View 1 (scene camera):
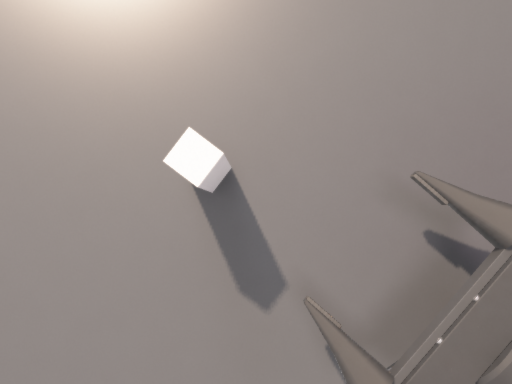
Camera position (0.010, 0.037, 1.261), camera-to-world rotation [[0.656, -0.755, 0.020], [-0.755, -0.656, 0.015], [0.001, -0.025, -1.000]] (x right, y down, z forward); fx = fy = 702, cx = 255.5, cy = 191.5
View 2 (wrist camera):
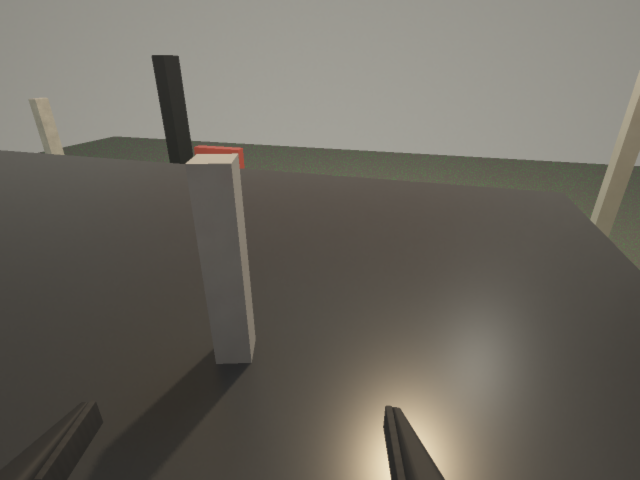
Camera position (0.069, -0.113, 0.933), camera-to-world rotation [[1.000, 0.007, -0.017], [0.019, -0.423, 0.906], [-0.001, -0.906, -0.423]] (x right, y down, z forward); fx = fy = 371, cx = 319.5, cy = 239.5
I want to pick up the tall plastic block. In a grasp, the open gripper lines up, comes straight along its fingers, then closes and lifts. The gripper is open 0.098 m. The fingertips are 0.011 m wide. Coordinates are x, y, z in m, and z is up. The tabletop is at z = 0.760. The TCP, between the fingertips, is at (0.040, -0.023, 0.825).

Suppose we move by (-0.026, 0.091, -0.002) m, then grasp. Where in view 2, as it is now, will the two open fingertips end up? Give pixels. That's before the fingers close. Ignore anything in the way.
(144, 279) and (315, 280)

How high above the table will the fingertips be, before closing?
0.063 m

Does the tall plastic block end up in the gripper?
No
